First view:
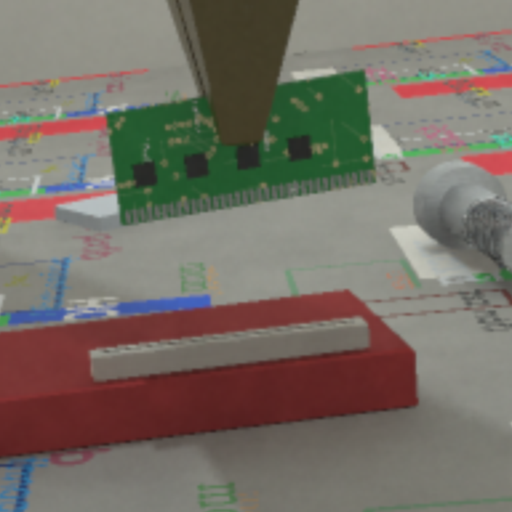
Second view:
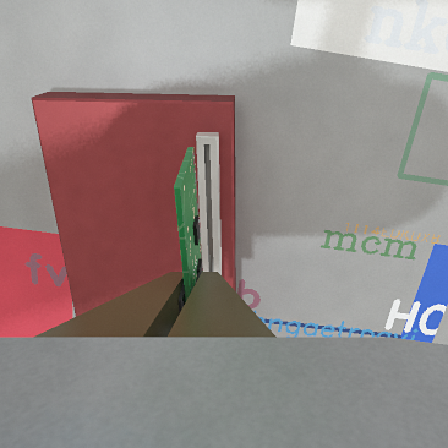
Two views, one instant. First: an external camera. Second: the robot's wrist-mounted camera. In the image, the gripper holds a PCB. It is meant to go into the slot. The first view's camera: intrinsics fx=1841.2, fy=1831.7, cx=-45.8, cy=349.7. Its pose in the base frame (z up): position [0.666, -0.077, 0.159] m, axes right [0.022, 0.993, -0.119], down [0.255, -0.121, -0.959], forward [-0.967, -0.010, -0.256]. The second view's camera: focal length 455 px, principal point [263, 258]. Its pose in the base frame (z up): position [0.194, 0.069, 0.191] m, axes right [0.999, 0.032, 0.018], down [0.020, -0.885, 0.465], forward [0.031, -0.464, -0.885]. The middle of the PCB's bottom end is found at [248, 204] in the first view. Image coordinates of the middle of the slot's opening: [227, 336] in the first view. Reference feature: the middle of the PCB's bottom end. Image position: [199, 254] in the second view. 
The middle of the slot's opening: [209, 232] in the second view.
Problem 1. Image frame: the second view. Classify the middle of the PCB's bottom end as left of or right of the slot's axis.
Left
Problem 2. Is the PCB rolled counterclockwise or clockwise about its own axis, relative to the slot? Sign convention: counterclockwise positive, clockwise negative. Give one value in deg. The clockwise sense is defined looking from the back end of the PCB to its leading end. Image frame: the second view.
1
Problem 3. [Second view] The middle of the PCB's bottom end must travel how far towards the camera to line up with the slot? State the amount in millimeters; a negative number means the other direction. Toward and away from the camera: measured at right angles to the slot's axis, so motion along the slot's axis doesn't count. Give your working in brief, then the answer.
The second view: leading end at [199, 254], slot at [209, 232]
The first view: leading end at [248, 204], slot at [227, 336]
Let g be the gap along the axis, d the offset away from the second view's camera, and s the offset to the right in the second view
s ≈ -2.0 mm
In the second view it looks 7.6 mm out along the axis: 0.42 g + 0.91 d + 0.01 s = 7.6
In the first view it looks 35.3 mm out along the axis: 0.96 g + 0.02 d - 0.26 s = 35.3
Solving: g = 36.4 mm, d = -8.4 mm
Final answer: -8.4
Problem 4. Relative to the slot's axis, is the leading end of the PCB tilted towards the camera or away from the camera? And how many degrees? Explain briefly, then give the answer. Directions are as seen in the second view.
If it were straight, the PCB would be seen about 28° from end-on
It's seen about 30° from end-on
Its back end leans 30 - 28 = 2° away from the camera, so its leading end points towards the camera
Final answer: Towards, 2°
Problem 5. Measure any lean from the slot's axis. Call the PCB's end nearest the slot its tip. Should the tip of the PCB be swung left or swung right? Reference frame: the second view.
It should be swung right.
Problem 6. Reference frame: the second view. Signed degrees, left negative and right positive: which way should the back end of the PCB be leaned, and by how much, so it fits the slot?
-2°
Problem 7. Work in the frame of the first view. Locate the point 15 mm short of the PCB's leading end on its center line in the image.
[242, 150]
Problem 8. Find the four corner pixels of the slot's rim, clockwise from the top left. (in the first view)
[103, 350], [350, 320], [352, 322], [104, 352]
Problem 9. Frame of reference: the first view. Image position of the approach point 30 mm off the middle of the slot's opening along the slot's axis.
[218, 230]
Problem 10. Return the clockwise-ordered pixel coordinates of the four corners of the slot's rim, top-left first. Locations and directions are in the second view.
[204, 146], [209, 146], [214, 304], [209, 304]
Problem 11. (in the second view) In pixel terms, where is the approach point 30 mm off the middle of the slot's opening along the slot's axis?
[202, 268]
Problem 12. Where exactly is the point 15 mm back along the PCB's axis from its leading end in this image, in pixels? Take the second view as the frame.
[195, 279]
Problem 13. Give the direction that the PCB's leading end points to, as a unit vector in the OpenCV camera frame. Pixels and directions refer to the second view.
[-0.04, -0.50, 0.86]
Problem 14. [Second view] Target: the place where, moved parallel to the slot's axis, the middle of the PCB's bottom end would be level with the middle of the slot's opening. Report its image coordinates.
[209, 211]
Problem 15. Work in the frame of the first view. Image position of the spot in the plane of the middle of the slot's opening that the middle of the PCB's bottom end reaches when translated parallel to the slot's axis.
[259, 332]
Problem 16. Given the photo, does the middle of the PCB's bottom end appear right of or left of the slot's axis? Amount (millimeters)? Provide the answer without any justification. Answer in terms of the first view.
Right, 8.6 mm
